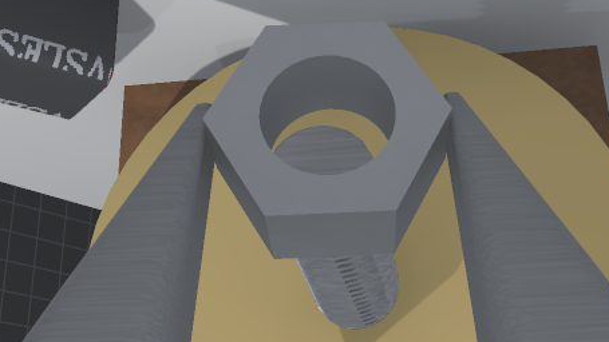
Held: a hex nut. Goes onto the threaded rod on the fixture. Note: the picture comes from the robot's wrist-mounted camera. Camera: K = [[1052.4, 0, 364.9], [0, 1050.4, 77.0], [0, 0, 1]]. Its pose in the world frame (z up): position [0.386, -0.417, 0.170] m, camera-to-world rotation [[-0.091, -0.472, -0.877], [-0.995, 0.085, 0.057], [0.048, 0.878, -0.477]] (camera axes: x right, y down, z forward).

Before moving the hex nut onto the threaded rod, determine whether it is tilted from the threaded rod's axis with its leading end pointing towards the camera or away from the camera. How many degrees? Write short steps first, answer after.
Leading end at (331, 163)
20 mm back along its center line: (327, 114)
If it were straight, that would be at (318, 118)
The difference has a component of 1.6 px away from the camera
At about 5.0 px/mm, that's 1.6 / 5.0 = 0.3 mm
Its tail end leans asin(0.3 / 20) = 1° that way, so its leading end points towards the camera
Final answer: 1° towards

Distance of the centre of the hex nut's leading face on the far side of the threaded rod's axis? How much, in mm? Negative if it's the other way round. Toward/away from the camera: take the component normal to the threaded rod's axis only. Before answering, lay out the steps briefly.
Leading end at (331, 163), threaded rod at (319, 174)
Gap along the axis ≈ 12.6 mm
Pushed straight on, it lands at (338, 188)
Its miss has a component of 18.9 px towards the camera
Scale that way ≈ 4.46 px/mm
Offset = 18.9 / 4.46 = 4.2 mm
Final answer: -4.2

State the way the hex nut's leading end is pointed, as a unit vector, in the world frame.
[-1.00, 0.09, 0.04]

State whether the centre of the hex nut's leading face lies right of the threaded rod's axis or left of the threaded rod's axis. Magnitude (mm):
3.0 mm right

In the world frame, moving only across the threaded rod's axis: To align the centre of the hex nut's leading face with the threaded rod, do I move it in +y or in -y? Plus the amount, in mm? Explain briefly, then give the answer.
Move right ≈ -3.0 mm, along [0.00, -0.97, -0.25]
Move away from the camera ≈ 4.2 mm, along [0.00, 0.25, -0.97]
y: -3.0 × -0.97 + 4.2 × 0.25 = 4.0 mm
Final answer: 4.0 mm +y

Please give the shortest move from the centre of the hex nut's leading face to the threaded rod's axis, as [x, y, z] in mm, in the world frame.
[0.0, 4.0, -3.4]

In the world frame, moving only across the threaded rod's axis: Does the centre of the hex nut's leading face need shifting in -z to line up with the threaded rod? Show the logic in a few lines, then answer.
Move right ≈ -3.0 mm, along [0.00, -0.97, -0.25]
Move away from the camera ≈ 4.2 mm, along [0.00, 0.25, -0.97]
z: -3.0 × -0.25 + 4.2 × -0.97 = -3.3 mm
Final answer: Yes
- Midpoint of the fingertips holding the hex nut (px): (329, 117)
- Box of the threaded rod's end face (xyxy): [267, 127, 371, 224]
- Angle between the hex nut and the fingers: 64°
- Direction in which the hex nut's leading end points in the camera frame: [0.01, 0.51, 0.86]
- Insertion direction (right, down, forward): [0.09, 0.47, 0.88]
